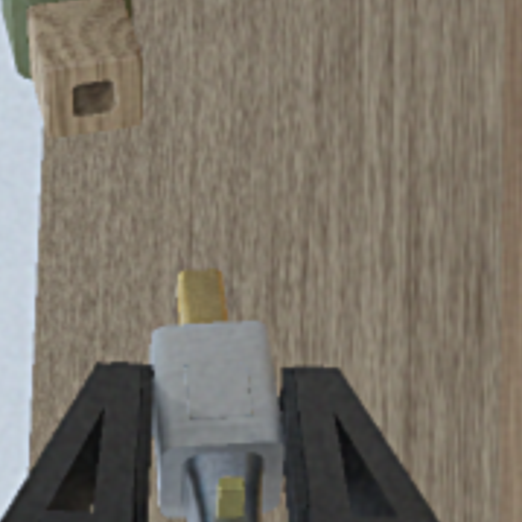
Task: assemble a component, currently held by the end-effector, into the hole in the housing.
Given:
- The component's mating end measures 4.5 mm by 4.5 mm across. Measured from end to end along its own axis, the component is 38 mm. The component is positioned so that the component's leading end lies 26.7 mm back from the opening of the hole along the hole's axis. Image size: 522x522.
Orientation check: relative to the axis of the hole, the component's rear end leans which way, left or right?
Left

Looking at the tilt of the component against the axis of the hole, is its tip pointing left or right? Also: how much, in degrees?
Right, 8.8 degrees

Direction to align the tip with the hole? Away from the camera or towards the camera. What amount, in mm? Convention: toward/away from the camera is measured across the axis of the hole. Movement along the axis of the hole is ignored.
Towards, 2.8 mm

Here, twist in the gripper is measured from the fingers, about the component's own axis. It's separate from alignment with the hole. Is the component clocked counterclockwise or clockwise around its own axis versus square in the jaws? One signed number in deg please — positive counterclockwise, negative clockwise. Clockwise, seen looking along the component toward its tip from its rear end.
-0.5

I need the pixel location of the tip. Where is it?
(199, 283)

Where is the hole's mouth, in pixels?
(94, 99)

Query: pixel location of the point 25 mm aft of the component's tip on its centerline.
(224, 500)

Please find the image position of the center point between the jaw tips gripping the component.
(217, 393)

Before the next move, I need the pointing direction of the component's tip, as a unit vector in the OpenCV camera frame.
[-0.09, -0.73, 0.68]

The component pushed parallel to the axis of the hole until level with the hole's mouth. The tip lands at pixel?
(141, 104)

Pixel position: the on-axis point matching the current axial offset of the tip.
(147, 280)
